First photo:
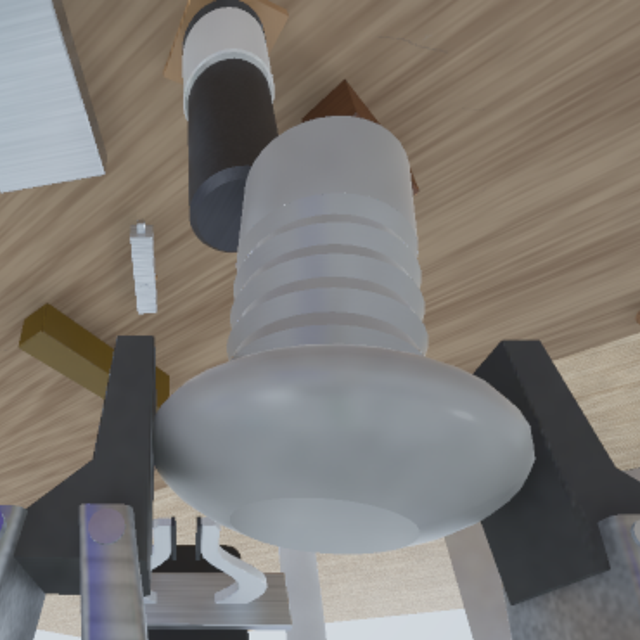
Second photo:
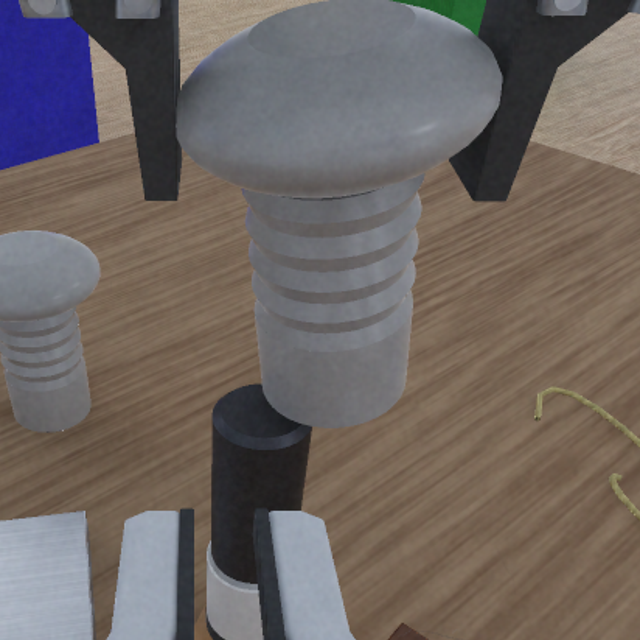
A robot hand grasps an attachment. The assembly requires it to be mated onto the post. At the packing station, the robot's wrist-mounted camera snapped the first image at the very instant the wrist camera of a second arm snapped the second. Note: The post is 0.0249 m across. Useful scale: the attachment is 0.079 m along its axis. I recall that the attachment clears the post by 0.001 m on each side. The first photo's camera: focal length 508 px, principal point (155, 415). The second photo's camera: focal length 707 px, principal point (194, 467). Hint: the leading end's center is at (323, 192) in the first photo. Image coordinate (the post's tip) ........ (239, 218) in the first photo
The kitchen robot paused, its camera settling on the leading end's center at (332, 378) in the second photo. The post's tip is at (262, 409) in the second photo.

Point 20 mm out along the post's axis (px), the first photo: (245, 274)
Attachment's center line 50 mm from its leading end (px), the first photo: (321, 375)
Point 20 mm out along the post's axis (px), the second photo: (267, 340)
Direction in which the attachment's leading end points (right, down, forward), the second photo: [0.15, 0.67, 0.73]
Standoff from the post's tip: 0.0028 m
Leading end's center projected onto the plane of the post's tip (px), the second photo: (331, 387)
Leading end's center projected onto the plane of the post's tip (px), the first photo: (321, 184)
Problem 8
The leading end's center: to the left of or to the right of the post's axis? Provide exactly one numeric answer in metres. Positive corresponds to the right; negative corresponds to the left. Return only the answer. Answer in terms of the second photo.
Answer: 0.0162
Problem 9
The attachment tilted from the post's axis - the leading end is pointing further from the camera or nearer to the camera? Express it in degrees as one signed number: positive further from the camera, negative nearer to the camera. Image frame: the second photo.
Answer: 5
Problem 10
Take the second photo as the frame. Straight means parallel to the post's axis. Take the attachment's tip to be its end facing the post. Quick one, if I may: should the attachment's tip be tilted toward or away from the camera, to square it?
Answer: Toward
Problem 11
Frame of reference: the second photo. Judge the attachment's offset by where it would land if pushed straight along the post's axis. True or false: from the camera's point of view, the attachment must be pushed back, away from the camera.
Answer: False
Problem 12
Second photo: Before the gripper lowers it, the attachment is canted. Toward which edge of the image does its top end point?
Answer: Left
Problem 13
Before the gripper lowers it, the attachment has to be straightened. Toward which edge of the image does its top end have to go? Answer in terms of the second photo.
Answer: Right
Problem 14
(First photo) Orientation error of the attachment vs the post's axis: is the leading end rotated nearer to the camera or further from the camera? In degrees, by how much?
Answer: Nearer, 1°
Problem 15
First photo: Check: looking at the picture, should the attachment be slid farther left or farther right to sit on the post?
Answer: Farther left
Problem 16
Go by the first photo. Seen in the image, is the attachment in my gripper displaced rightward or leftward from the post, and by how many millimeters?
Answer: Rightward, 19.6 mm
